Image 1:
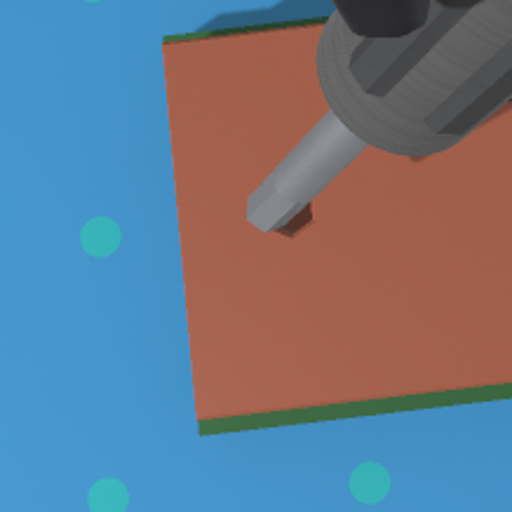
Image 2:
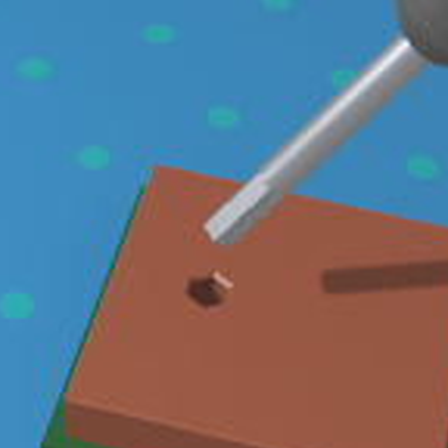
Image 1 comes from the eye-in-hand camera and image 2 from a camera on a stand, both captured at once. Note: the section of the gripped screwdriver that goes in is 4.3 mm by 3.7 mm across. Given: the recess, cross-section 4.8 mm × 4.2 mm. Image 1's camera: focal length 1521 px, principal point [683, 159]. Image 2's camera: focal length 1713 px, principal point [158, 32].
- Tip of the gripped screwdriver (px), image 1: [266, 212]
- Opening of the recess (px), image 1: [289, 209]
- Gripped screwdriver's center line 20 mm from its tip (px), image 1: [332, 144]
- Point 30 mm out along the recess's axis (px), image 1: [192, 191]
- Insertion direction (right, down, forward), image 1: [0.01, 0.08, 1.00]
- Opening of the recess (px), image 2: [209, 289]
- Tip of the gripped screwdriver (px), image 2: [217, 233]
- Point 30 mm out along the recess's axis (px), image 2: [228, 97]
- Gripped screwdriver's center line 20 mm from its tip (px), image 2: [334, 124]
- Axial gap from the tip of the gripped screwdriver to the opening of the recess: 10 mm
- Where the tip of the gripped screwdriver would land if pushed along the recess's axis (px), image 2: [211, 295]
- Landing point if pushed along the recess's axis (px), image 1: [294, 217]
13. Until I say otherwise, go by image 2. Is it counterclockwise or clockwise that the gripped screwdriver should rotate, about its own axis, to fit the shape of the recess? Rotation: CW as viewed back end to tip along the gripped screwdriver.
Counterclockwise
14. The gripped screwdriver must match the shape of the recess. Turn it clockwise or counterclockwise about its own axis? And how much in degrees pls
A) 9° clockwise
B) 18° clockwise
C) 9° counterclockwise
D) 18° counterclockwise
C
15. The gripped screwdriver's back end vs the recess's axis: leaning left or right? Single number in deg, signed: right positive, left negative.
34
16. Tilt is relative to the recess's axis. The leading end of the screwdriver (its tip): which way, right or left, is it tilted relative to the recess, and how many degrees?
Left, 34°
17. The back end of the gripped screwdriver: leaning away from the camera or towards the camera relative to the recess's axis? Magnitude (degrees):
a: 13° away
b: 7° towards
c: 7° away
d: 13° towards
c
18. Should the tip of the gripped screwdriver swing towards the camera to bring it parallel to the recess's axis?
No
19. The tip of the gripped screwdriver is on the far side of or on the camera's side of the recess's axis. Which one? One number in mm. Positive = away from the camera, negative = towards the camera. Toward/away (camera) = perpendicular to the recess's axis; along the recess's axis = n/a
-1
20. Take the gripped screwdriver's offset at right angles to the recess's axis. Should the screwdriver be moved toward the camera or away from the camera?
away from the camera
